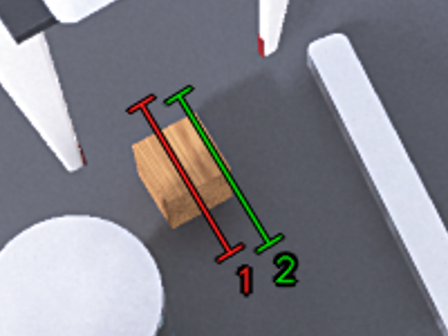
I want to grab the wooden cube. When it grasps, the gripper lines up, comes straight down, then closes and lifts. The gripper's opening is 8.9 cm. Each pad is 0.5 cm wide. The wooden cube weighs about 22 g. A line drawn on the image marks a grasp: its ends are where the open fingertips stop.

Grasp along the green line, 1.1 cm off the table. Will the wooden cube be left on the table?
Yes
